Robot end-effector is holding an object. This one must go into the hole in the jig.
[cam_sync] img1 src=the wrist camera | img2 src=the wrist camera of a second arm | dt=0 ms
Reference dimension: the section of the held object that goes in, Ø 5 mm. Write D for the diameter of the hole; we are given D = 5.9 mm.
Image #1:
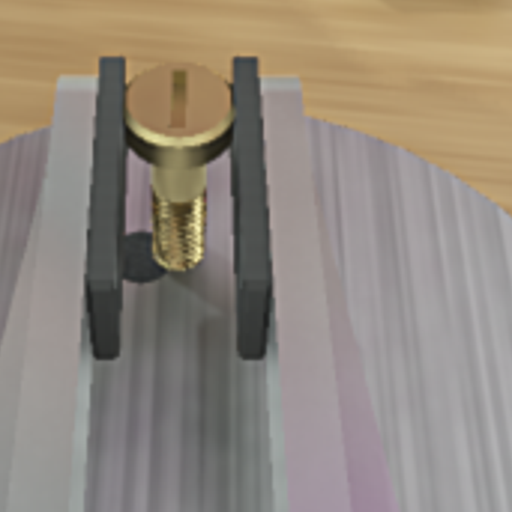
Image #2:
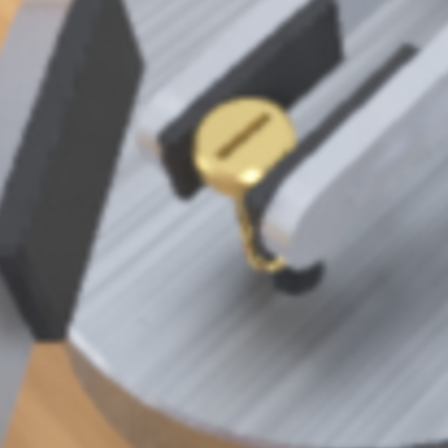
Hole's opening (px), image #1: x=141, y=256
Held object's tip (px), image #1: x=178, y=249
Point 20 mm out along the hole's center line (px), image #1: x=139, y=120
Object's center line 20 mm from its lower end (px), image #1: x=178, y=105
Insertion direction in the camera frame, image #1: [-0.02, 0.67, 0.74]
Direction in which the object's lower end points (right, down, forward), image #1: [0.00, 0.70, 0.71]
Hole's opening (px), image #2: x=297, y=271
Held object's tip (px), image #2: x=269, y=250
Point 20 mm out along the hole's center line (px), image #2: x=277, y=156
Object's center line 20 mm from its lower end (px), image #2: x=244, y=141
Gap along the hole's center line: 1 mm
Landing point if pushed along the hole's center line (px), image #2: x=270, y=255
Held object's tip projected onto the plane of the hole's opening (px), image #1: x=178, y=254

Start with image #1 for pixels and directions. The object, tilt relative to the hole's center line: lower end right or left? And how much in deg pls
Right, 1°

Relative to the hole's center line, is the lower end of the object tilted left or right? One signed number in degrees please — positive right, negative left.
1

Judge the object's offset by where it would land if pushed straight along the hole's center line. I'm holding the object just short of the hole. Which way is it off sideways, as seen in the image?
Right.

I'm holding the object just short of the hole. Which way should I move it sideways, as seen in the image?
Left.

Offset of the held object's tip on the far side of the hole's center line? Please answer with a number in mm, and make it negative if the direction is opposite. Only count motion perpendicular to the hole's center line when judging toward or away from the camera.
0

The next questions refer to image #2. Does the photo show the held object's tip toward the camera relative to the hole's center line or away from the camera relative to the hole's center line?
Away
